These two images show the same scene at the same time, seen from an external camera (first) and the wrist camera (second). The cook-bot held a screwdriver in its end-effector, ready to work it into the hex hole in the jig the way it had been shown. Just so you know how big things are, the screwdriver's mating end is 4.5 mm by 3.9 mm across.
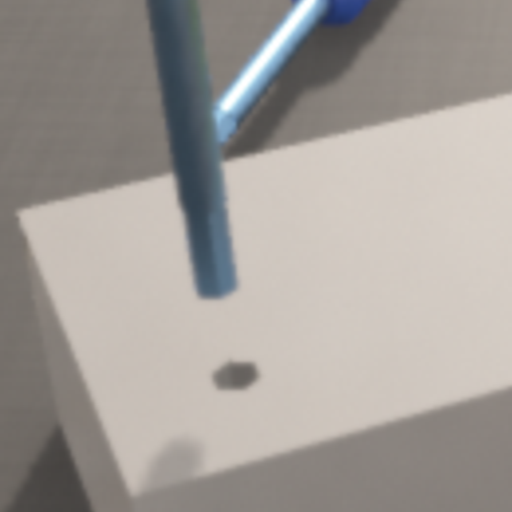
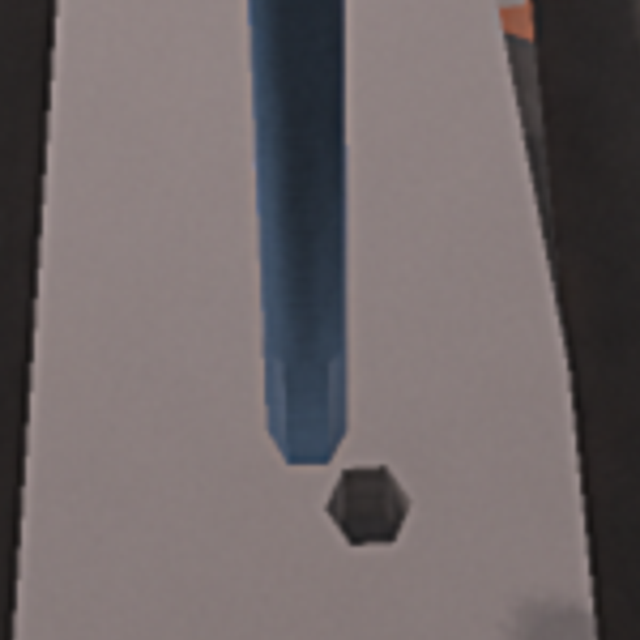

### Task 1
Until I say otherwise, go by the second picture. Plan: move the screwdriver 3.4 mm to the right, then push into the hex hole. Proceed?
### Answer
No. Turn the screwdriver 4° anticlockwise, as seen from its top. Then make that move, and push it straight in.
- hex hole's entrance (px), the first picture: (236,375)
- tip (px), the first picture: (216,288)
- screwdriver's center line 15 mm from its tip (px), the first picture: (196,156)
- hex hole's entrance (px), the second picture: (368,505)
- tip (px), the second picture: (307,431)
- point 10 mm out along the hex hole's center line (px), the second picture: (369,407)
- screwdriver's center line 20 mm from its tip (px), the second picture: (302,212)
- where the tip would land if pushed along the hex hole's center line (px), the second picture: (308,510)
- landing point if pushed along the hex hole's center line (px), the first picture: (226,356)
